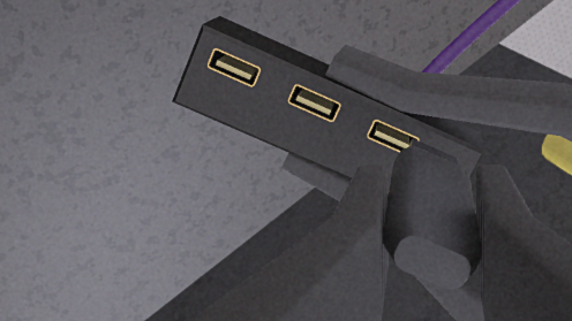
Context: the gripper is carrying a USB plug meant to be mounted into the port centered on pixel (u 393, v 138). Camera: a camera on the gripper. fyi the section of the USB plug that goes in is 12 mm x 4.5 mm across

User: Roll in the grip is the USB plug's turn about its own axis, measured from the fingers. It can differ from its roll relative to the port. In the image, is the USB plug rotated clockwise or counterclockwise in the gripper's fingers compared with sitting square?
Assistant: clockwise
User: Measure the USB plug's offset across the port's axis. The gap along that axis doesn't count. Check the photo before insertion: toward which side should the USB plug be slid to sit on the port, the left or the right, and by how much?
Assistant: The left, 9.7 mm
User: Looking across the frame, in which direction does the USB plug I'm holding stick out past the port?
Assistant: To the right.
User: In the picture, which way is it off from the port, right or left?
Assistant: right
